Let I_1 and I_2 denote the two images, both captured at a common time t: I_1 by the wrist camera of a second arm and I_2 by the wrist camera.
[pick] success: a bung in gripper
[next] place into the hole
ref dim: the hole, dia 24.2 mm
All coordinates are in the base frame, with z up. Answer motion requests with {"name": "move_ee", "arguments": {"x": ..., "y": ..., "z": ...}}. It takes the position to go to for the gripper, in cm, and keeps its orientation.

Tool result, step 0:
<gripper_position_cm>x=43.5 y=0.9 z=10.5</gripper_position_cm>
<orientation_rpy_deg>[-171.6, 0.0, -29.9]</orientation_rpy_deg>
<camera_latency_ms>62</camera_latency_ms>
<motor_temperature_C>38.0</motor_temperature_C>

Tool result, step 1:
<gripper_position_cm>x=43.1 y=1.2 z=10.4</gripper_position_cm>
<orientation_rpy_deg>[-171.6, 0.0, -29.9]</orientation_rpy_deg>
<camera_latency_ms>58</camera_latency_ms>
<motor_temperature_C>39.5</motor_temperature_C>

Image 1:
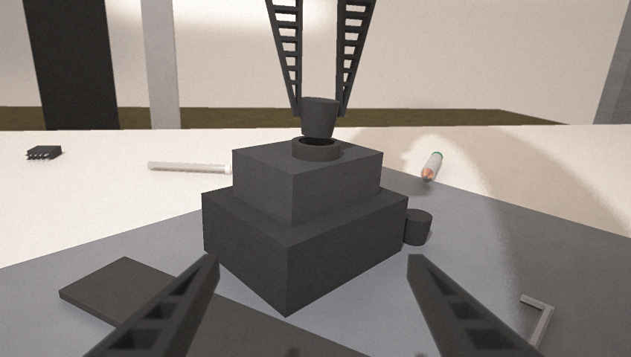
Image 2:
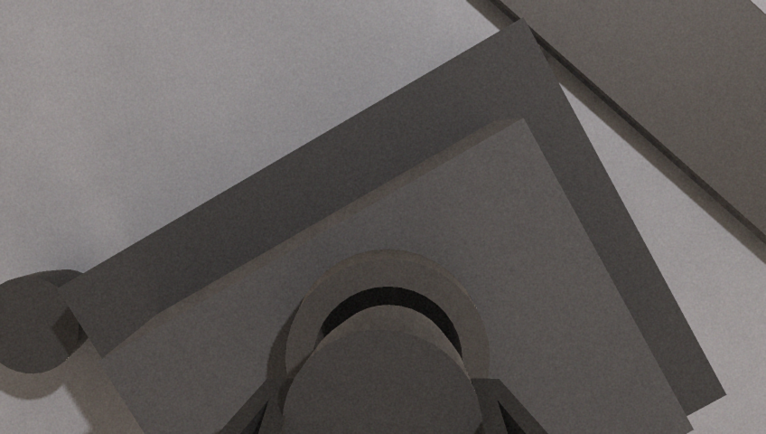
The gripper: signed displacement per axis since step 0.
x=-0.4 y=0.3 z=-0.1
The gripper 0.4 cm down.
{"name": "move_ee", "arguments": {"x": 43.1, "y": 1.2, "z": 10.0}}
